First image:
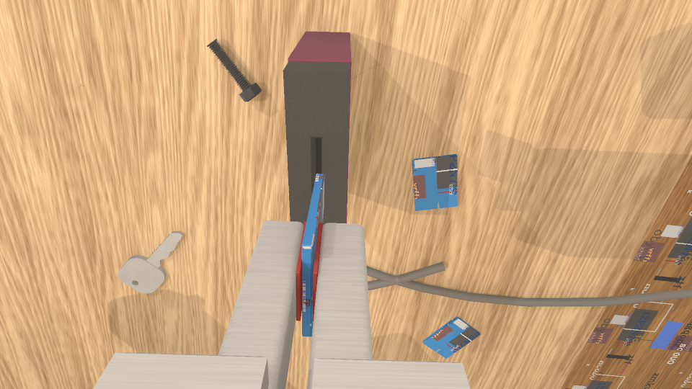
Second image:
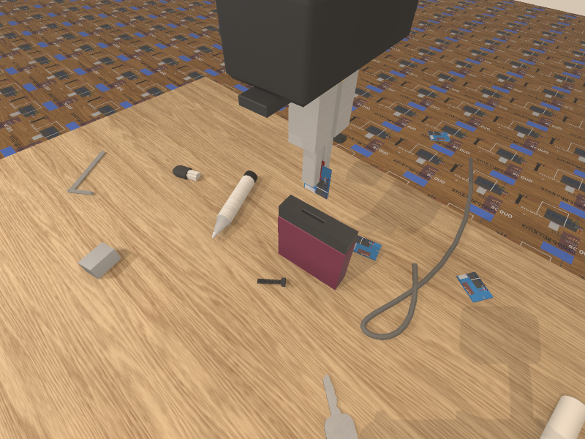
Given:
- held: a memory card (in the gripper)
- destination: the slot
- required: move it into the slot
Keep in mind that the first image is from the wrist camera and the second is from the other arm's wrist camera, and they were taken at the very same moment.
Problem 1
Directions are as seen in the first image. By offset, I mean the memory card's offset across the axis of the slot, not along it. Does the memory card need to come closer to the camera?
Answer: No.

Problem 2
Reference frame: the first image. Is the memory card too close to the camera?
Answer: Yes.

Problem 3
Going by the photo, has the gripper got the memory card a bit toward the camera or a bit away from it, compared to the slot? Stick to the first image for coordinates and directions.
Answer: A bit toward the camera, 2 mm.

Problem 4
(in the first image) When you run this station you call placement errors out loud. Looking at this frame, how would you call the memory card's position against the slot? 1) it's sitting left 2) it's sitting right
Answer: 2
